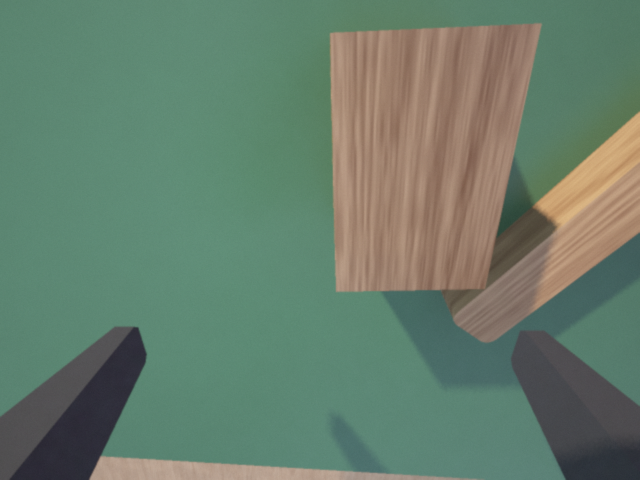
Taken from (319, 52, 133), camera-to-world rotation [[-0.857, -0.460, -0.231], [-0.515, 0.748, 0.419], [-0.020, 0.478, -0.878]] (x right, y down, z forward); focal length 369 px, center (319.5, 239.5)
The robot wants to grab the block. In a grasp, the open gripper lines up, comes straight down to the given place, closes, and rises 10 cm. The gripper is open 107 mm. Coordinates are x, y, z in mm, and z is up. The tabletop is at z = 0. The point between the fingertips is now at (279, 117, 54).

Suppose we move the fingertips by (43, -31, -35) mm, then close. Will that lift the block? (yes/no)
no
